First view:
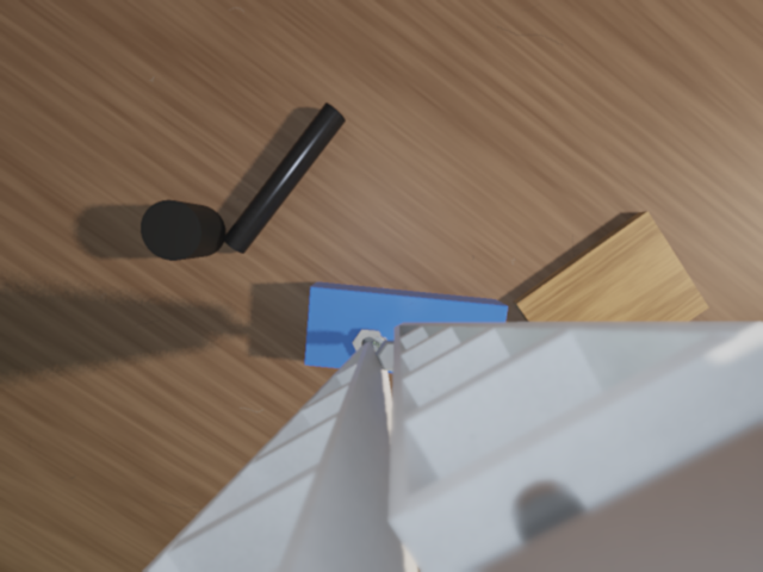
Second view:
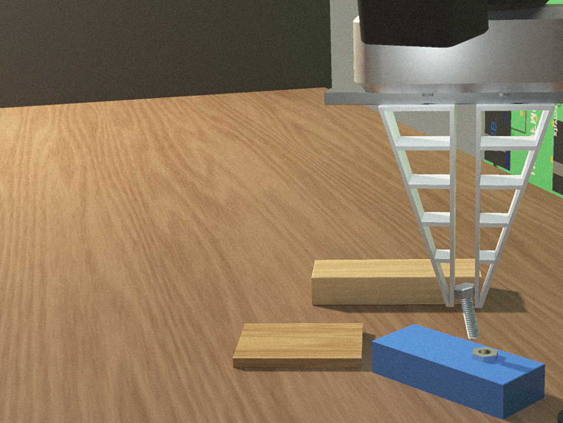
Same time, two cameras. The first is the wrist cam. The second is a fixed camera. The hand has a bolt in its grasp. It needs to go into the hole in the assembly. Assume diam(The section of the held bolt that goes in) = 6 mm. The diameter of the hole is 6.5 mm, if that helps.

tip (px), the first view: [379, 343]
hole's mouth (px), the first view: [368, 344]
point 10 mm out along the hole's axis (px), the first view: [368, 351]
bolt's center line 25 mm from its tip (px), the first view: [392, 355]
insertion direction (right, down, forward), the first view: [-0.01, -0.14, 0.99]
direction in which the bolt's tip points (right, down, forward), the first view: [-0.17, -0.02, 0.99]
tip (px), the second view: [474, 336]
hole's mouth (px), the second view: [484, 351]
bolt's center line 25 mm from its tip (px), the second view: [464, 289]
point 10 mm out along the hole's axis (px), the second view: [485, 332]
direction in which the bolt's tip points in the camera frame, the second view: [0.23, 0.95, 0.21]
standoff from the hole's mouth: 0.77 cm
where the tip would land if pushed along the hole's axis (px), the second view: [473, 351]
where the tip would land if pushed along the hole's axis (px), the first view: [379, 337]
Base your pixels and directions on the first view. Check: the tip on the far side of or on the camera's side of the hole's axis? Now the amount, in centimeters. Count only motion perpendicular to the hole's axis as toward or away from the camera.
camera's side, 0.30 cm
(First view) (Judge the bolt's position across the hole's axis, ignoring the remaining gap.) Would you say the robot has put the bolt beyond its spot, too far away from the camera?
No
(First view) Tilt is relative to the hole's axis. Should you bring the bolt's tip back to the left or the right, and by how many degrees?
The right, 9°
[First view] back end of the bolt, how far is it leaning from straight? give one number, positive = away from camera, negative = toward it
-7°
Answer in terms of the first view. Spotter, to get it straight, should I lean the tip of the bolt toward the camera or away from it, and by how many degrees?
Toward the camera, 7°
